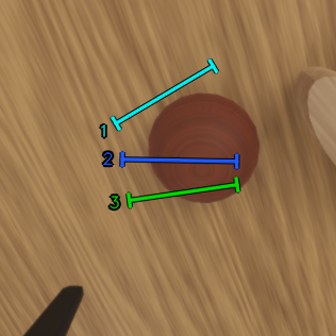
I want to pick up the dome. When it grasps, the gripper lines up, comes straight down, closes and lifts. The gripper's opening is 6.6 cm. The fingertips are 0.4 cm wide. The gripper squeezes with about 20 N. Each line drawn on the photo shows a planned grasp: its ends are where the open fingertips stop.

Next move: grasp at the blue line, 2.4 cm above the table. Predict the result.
A finger hits the dome on the way in.
